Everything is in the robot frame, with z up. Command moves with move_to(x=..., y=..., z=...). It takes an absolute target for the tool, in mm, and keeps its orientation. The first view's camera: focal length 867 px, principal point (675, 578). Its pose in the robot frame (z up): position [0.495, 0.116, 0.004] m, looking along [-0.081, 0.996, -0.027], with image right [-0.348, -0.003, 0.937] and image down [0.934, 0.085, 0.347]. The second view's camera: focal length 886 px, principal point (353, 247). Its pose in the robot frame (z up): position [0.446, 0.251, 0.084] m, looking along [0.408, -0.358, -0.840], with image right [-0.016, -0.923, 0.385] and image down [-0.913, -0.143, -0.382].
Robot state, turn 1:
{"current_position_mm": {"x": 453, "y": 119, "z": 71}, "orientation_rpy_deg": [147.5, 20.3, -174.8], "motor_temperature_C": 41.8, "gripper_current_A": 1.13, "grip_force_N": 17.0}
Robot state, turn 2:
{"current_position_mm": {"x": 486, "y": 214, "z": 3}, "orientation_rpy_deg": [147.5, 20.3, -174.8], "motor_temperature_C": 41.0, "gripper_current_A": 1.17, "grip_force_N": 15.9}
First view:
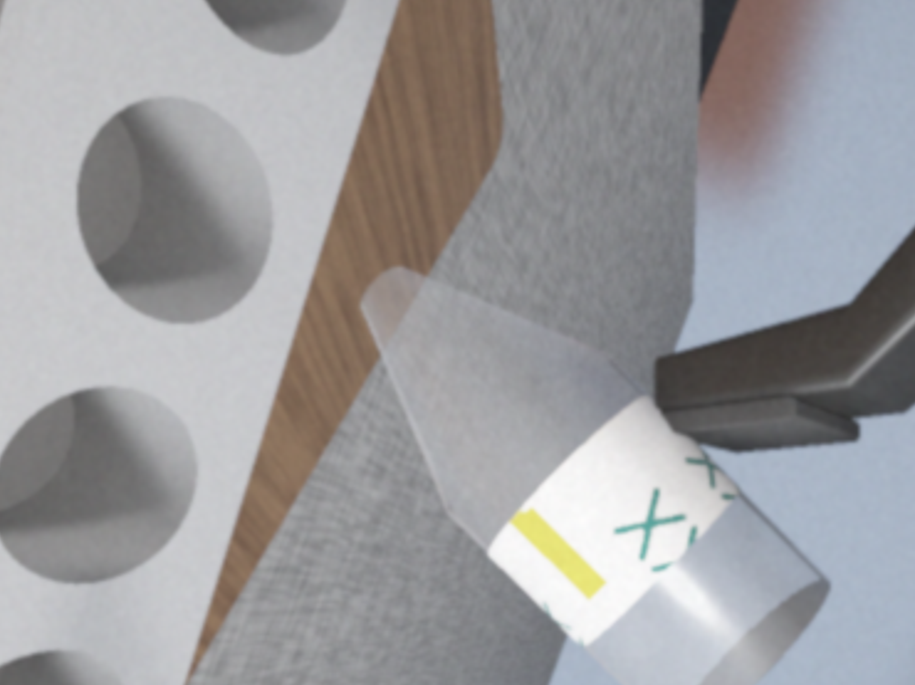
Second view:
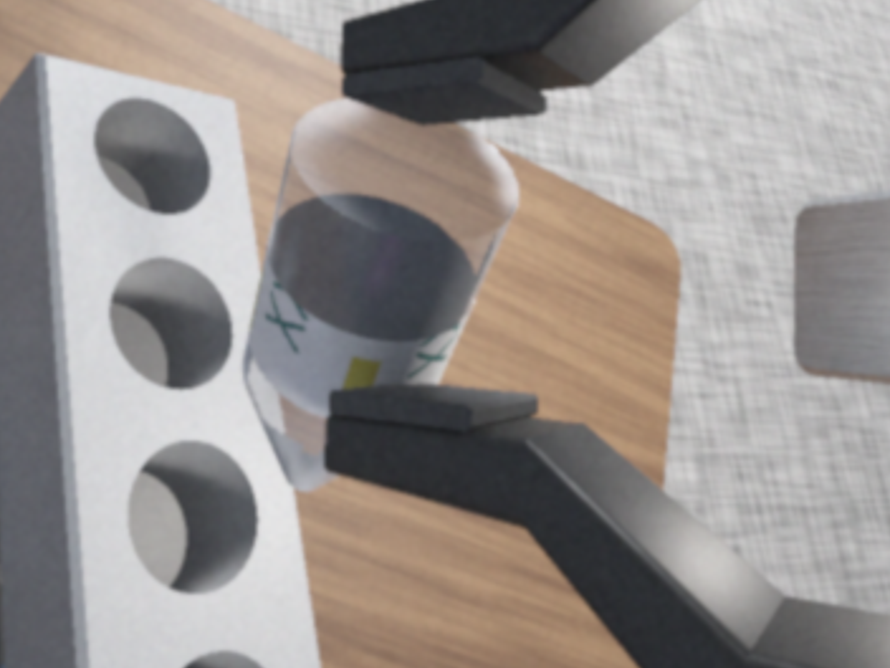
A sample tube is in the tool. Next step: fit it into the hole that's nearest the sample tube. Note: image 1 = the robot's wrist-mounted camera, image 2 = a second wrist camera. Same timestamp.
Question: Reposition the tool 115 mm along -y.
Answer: move_to(x=486, y=99, z=3)
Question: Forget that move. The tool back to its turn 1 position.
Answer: move_to(x=453, y=119, z=71)
